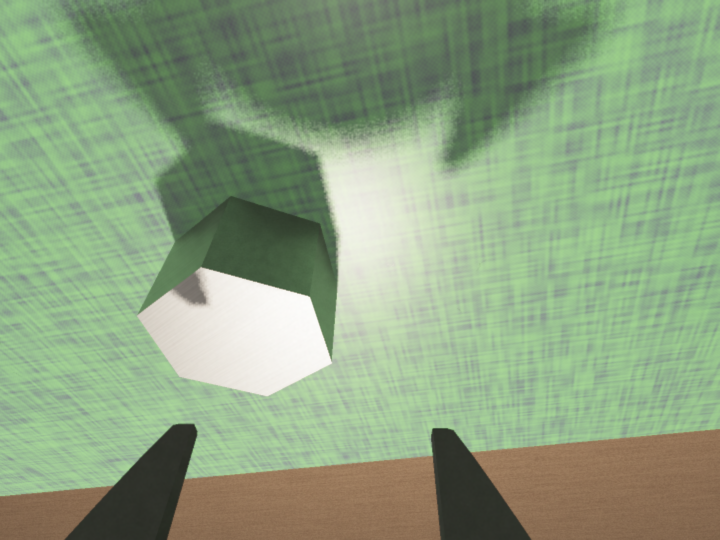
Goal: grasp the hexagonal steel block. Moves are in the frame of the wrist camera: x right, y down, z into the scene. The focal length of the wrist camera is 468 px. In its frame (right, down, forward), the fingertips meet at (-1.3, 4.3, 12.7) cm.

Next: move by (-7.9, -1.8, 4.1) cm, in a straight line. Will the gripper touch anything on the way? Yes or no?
Yes

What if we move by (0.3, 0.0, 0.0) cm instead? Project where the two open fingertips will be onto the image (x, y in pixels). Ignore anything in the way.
(206, 427) and (442, 431)

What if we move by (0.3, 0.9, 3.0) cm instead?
(235, 424) and (425, 427)

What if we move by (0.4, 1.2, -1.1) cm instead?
(196, 490) and (453, 495)

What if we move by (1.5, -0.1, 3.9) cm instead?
(277, 387) and (458, 390)
